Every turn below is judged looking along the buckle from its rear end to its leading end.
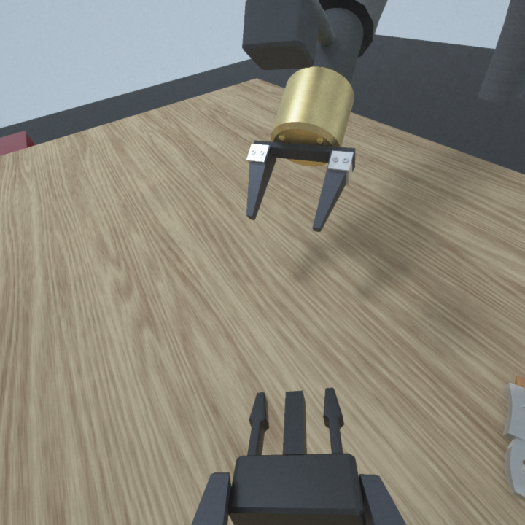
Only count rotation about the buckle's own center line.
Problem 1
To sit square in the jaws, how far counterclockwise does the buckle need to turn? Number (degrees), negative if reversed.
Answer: -11.8
